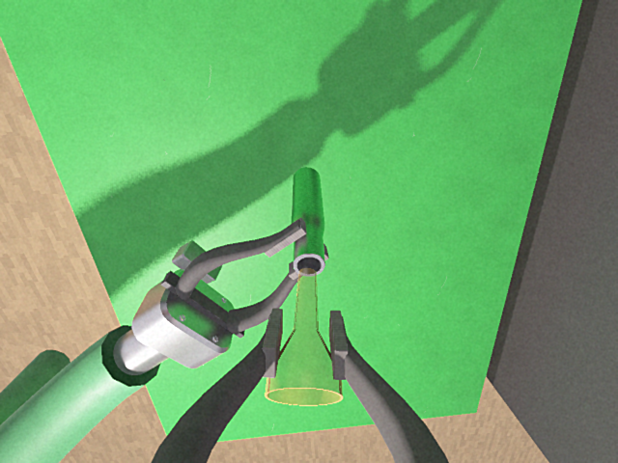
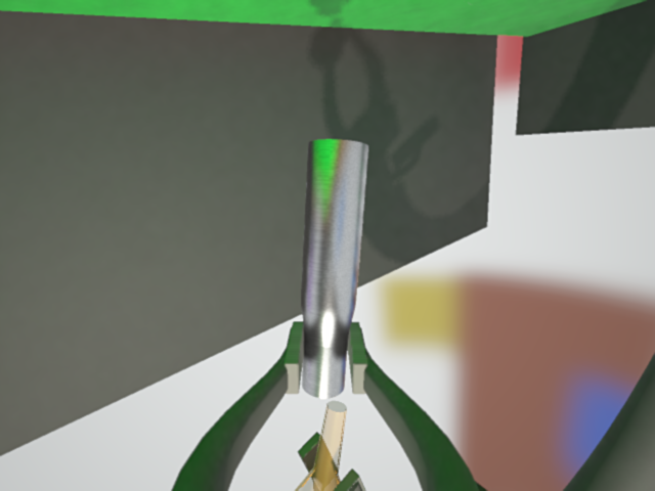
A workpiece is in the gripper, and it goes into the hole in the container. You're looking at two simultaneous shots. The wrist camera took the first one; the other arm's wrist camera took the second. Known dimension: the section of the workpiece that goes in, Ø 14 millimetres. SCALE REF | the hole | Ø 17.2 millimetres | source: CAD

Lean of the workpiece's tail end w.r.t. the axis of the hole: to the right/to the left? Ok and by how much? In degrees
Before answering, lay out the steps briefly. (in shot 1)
Tip at (307, 273)
50 mm back along its center line: (305, 355)
If it were straight, that would be at (309, 348)
The difference has a component of 4.4 px to the left
At about 1.99 px/mm, that's 4.4 / 1.99 = 2.2 mm
Its tail end leans asin(2.2 / 50) = 3° that way, so its tip points to the right
Answer: Left, 3 degrees

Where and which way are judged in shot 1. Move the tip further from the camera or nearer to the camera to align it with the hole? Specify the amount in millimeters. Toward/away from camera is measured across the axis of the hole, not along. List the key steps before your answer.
Shot 1: tip at (307, 273), hole at (309, 265)
Shot 2: tip at (336, 406), hole at (323, 384)
Let g be the gap along the axis, d the offset away from shot 1's camera, and s the offset to the right in shot 1
s ≈ -1.1 mm
In shot 1 it looks 4.5 mm out along the axis: 0.72 g + 0.69 d = 4.5
In shot 2 it looks 8.2 mm across the axis (right is positive): -0.8 d - 0.59 s = 8.2
Solving: g = 15.3 mm, d = -9.4 mm
Answer: Further, 9.4 mm

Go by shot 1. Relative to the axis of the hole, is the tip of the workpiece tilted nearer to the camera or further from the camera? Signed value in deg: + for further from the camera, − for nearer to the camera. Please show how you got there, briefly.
Tip at (307, 273)
50 mm back along its center line: (305, 355)
If it were straight, that would be at (309, 348)
The difference has a component of 8.0 px further from the camera
At about 1.01 px/mm, that's 8.0 / 1.01 = 7.9 mm
Its tail end leans asin(7.9 / 50) = 9° that way, so its tip points nearer to the camera
Answer: -9

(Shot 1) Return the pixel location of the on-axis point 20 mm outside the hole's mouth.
(309, 288)

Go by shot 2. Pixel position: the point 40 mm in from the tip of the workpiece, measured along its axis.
(324, 477)

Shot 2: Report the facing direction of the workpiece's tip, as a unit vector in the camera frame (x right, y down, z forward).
[0.16, -0.99, -0.03]

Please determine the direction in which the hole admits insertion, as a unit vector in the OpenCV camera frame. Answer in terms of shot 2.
[0.06, -0.99, -0.16]

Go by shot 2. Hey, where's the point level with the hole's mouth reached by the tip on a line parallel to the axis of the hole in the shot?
(338, 380)

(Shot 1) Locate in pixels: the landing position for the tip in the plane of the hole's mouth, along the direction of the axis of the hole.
(307, 256)
